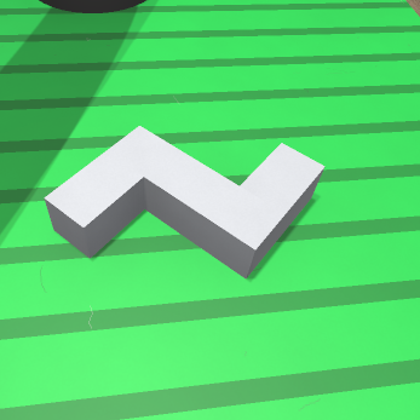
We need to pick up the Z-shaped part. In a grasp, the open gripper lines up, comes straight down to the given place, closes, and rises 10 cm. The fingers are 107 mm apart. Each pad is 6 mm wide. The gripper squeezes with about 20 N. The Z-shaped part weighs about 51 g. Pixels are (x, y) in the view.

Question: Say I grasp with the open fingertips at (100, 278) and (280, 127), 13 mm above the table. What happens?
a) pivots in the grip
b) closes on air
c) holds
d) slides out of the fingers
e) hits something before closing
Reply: c
